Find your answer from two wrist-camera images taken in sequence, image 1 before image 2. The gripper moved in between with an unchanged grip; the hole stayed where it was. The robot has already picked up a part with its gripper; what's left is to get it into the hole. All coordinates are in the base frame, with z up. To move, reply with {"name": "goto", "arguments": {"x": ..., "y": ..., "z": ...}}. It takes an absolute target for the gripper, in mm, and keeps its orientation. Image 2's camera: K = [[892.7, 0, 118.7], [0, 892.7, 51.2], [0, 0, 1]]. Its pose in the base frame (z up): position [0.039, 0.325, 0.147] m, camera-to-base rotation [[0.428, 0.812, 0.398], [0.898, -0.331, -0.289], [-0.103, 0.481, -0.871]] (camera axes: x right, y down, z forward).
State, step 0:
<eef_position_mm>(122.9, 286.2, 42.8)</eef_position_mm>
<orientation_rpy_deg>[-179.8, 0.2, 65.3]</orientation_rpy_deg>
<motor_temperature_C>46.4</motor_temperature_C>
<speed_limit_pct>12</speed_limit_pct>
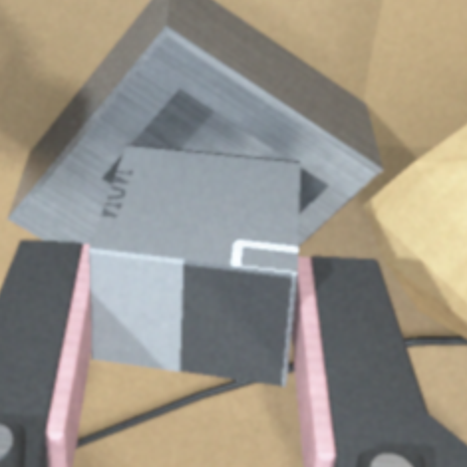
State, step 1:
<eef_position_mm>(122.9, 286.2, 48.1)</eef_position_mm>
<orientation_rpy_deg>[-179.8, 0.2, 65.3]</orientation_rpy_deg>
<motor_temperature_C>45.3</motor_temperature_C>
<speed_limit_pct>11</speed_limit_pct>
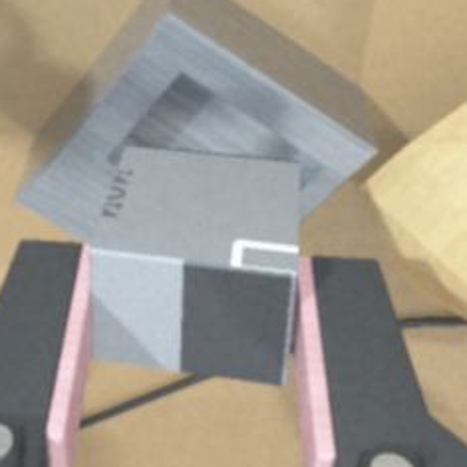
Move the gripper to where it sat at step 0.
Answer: {"name": "goto", "arguments": {"x": 122.9, "y": 286.2, "z": 42.8}}

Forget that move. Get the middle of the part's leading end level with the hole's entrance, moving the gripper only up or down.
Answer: {"name": "goto", "arguments": {"x": 122.9, "y": 286.2, "z": 38.5}}
